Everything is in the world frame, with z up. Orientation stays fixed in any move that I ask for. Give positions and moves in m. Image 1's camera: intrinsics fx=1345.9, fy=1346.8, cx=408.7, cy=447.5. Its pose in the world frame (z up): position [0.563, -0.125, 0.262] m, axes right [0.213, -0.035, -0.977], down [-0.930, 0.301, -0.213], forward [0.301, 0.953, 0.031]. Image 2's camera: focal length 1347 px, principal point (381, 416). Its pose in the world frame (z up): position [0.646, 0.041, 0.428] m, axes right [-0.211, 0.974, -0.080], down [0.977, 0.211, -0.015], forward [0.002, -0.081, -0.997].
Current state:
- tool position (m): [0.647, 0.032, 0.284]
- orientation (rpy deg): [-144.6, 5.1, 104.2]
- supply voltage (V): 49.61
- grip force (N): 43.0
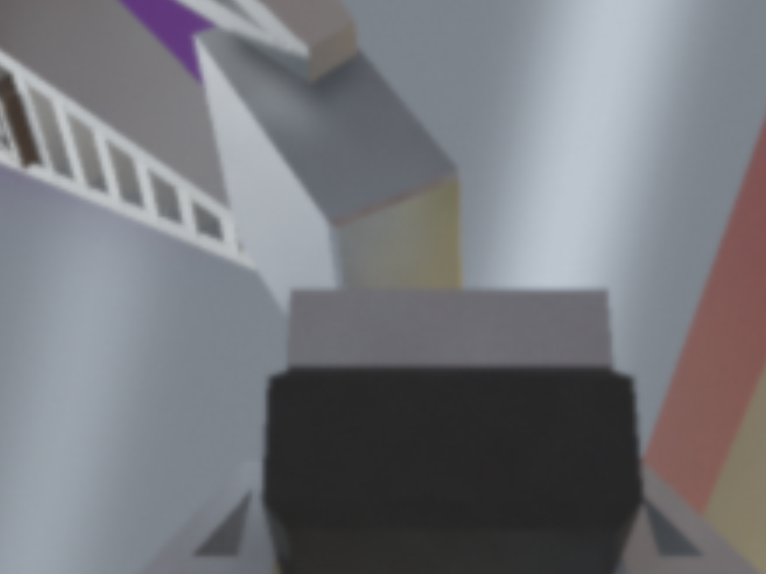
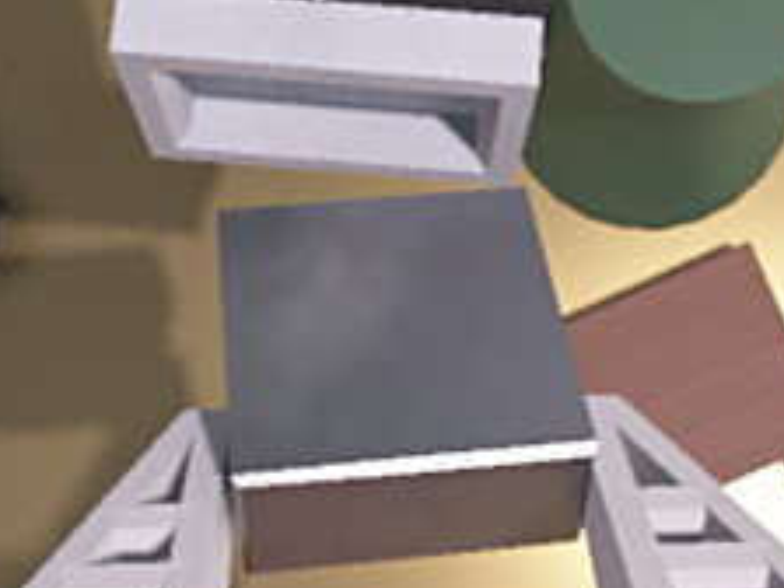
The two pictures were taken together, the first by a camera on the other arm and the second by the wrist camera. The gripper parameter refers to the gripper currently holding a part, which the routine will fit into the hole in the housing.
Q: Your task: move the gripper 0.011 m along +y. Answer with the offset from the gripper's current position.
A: [0.000, 0.011, 0.000]

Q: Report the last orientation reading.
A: [-144.6, 5.1, 104.2]
